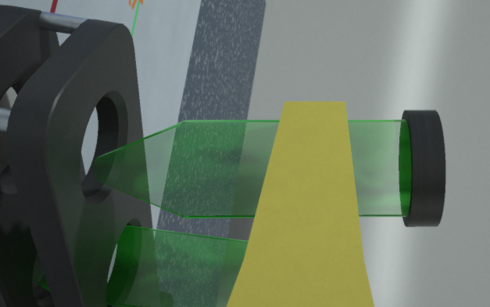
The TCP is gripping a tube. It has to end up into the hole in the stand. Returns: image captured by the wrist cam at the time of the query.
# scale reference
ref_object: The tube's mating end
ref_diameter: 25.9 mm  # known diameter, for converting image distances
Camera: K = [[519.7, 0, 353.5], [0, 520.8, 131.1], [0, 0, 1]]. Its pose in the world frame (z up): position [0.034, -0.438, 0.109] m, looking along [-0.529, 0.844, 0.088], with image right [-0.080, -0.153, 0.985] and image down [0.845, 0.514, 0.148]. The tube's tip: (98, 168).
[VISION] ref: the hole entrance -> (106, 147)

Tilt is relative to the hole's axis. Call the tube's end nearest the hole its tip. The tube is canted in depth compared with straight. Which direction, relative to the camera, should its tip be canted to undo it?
Toward the camera

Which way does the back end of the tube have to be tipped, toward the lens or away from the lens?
Away from the lens

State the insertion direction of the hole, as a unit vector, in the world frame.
[0.00, 0.00, -1.00]

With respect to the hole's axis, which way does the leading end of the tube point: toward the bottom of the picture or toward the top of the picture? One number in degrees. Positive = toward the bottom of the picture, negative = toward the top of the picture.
8

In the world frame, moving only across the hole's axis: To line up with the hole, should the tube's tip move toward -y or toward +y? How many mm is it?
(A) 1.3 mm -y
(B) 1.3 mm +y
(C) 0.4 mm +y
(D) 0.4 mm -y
B

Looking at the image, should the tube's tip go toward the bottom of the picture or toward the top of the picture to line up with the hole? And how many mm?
5.9 mm up

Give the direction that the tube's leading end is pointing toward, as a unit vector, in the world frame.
[0.09, 0.13, -0.99]

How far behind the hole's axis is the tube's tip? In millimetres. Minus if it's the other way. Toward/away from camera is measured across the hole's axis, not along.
-4.3

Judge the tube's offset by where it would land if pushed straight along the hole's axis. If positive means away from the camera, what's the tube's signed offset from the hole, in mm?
-4.3 mm
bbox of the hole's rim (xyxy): [83, 97, 125, 197]
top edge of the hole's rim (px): (116, 98)
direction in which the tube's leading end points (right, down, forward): [-1.00, 0.00, -0.02]
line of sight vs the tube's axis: 65 degrees

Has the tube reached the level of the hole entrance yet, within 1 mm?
yes
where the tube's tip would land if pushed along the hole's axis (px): (96, 168)
